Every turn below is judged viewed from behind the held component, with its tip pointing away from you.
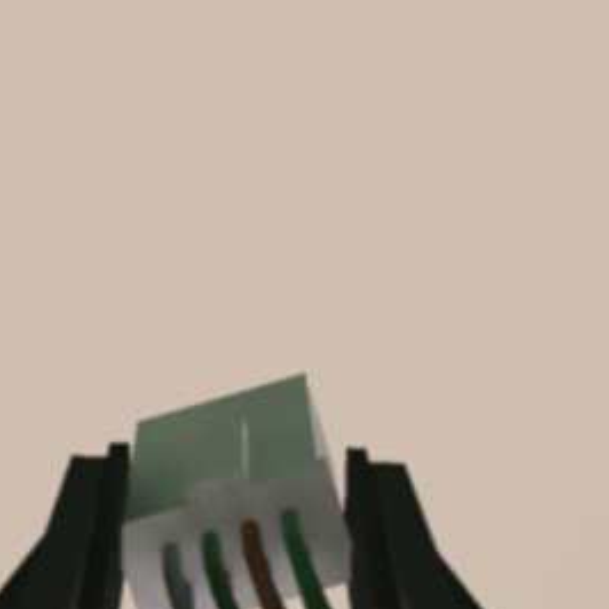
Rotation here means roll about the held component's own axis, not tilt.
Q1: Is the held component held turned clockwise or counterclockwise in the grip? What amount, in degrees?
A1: Counterclockwise, 18.1 deg
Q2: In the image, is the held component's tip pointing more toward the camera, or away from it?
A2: Away
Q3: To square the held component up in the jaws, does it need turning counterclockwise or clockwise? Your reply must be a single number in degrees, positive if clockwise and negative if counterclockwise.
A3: 18.1
